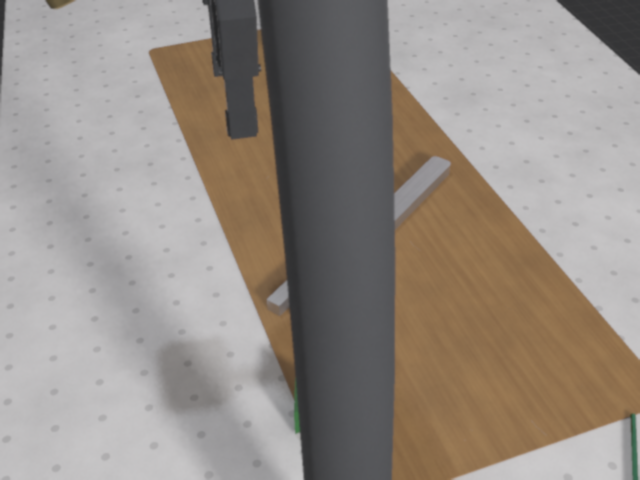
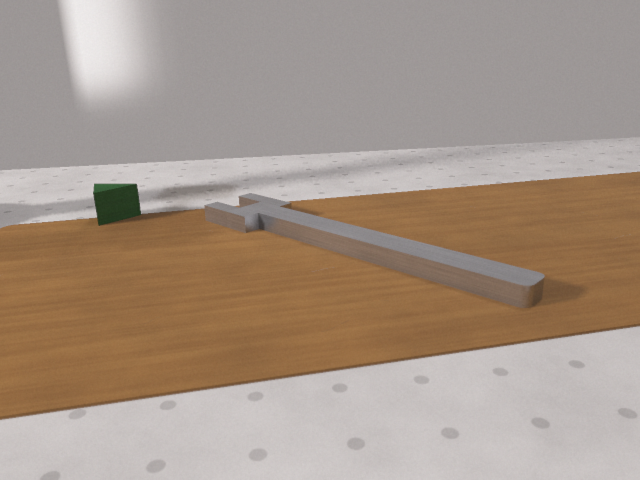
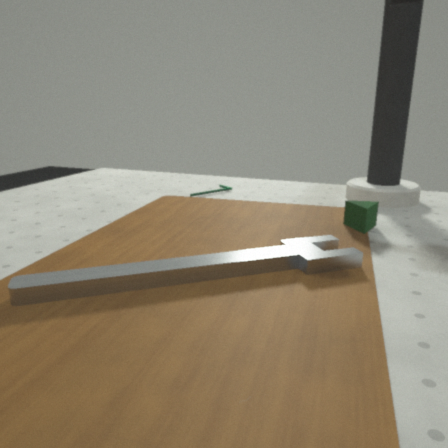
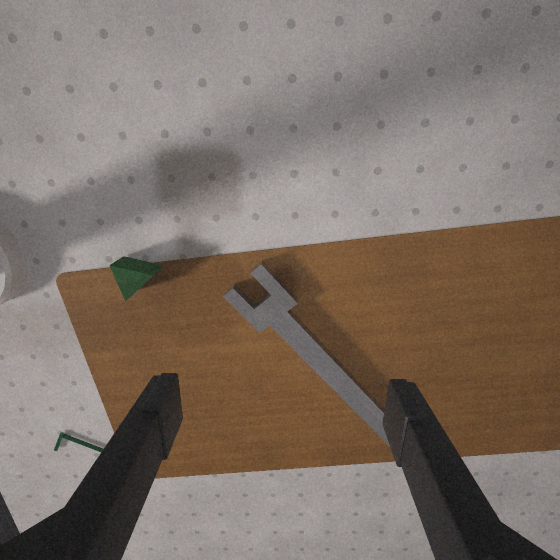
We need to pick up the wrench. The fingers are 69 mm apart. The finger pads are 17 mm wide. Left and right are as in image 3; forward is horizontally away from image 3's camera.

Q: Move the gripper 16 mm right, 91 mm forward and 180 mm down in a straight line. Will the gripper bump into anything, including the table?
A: Yes
